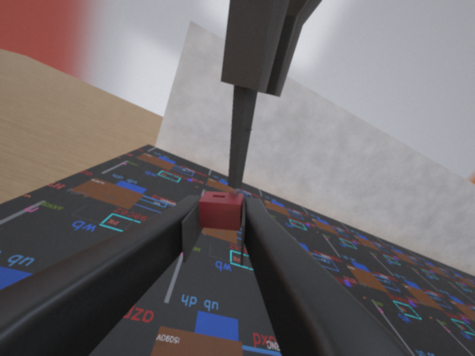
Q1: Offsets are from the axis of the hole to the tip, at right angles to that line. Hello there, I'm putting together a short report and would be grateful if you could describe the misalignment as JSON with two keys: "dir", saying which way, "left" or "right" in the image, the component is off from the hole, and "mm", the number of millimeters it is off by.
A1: {"dir": "right", "mm": 8}

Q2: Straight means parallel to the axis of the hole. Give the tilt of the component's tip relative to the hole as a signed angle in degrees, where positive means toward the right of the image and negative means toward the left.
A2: -6°

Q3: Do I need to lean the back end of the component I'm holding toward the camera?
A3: Yes.

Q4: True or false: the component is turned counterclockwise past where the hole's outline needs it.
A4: False

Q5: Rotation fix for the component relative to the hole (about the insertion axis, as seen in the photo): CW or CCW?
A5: CCW

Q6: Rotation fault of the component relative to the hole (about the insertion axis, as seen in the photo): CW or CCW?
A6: CW
